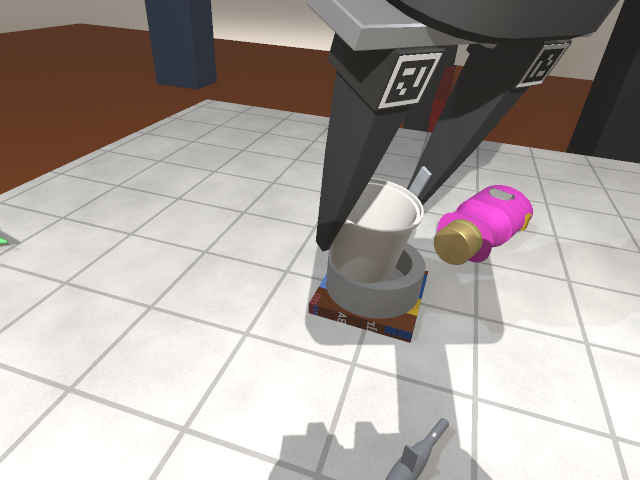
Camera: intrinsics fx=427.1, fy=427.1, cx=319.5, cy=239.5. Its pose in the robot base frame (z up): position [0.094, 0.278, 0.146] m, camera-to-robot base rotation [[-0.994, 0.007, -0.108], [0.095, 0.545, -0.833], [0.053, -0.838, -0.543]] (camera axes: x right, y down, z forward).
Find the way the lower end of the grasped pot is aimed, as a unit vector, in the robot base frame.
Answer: [0.05, -0.10, -0.99]
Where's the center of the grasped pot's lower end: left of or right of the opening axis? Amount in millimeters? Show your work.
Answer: Lower end at (362, 260), opening at (376, 258)
Gap along the axis ≈ 1.9 mm
Pushed straight in, it lands at (361, 263)
Its miss has a component of 14.0 px left
Scale that way ≈ 2.03 px/mm
Offset = 14.0 / 2.03 = 6.9 mm
So: 6.9 mm left
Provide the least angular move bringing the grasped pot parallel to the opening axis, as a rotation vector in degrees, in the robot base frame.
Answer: [6, 3, 0]
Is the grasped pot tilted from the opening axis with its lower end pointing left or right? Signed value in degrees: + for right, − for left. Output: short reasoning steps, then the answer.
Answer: Lower end at (362, 260)
30 mm back along its center line: (373, 210)
If it were straight, that would be at (369, 206)
The difference has a component of 5.2 px right
At about 2.25 px/mm, that's 5.2 / 2.25 = 2.3 mm
Its back end leans asin(2.3 / 30) = 4° that way, so its lower end points left
So: -4
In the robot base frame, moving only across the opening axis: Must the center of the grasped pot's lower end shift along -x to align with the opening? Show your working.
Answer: Move right ≈ 6.9 mm, along [-0.96, 0.27, 0.00]
Move farther from the camera ≈ 6.0 mm, along [-0.27, -0.96, 0.00]
x: 6.9 × -0.96 + 6.0 × -0.27 = -8.2 mm
So: Yes
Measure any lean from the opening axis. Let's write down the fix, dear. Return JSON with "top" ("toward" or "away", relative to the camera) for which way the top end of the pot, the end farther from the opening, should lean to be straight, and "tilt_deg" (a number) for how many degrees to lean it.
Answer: {"top": "away", "tilt_deg": 5}
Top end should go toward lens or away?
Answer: away
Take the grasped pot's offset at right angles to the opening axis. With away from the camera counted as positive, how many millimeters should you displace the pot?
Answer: 6.0 mm
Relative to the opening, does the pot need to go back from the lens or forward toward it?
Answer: Back from the lens, 6.0 mm.
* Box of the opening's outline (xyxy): [341, 239, 412, 281]
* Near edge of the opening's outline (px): (373, 280)
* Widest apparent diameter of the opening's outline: 72 px
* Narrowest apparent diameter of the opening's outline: 40 px
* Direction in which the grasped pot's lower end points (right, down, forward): [-0.11, 0.78, 0.62]
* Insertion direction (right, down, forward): [-0.05, 0.84, 0.54]
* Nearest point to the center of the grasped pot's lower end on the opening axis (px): (376, 255)
